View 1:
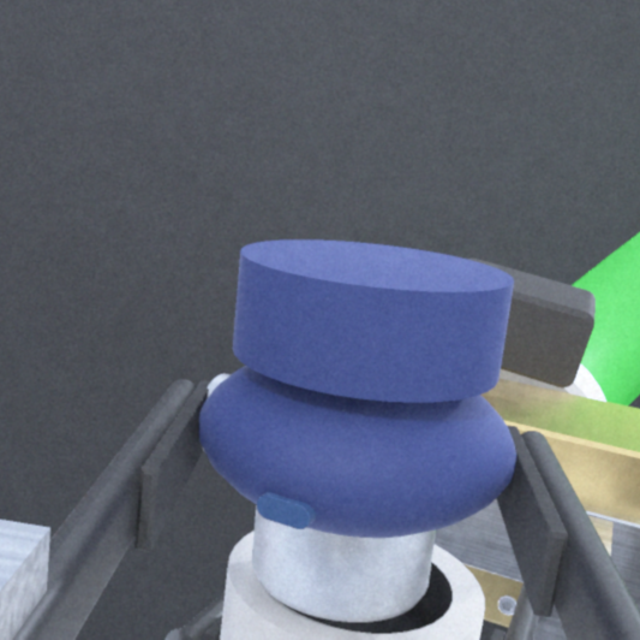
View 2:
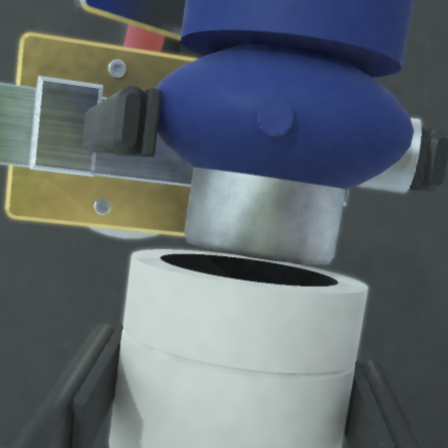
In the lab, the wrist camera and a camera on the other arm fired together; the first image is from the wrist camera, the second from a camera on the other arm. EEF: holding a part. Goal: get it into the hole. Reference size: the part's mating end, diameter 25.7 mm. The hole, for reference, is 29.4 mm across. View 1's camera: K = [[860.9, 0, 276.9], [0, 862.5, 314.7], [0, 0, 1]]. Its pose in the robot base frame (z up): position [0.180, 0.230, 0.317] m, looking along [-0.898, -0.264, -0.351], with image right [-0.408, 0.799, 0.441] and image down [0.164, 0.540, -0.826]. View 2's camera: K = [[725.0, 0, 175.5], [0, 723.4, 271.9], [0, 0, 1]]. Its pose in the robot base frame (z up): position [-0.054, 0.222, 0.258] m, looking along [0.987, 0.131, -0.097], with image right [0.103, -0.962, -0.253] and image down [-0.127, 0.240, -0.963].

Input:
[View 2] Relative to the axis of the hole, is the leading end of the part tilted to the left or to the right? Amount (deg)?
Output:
Left, 1°
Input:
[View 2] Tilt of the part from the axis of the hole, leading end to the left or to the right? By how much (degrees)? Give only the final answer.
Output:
Left, 1°
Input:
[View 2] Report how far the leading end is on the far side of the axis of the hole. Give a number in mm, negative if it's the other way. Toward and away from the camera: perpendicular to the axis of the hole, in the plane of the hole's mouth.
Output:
5.2
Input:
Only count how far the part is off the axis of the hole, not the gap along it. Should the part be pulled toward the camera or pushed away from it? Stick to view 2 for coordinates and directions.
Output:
pulled
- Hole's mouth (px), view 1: (355, 576)
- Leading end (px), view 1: (338, 573)
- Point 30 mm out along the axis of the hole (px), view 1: (382, 387)
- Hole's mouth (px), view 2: (248, 268)
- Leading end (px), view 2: (257, 251)
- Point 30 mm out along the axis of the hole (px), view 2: (274, 83)
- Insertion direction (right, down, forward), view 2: [-0.13, 0.98, 0.14]
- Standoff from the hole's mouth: 2.6 mm
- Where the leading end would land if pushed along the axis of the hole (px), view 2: (255, 266)
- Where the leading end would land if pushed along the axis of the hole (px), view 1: (336, 589)
